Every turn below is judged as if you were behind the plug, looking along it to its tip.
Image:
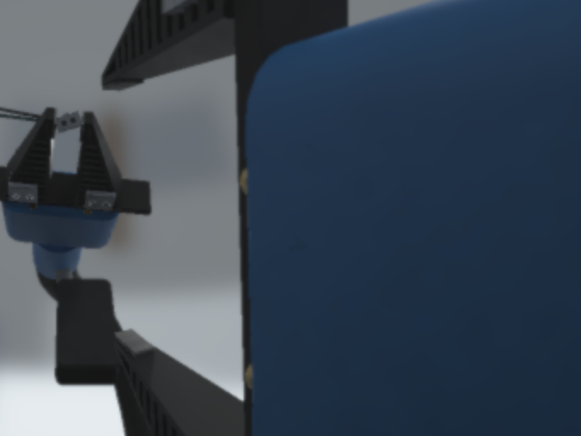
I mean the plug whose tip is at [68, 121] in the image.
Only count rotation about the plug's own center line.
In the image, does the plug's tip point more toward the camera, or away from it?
Toward
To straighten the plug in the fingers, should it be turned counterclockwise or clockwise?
Counterclockwise
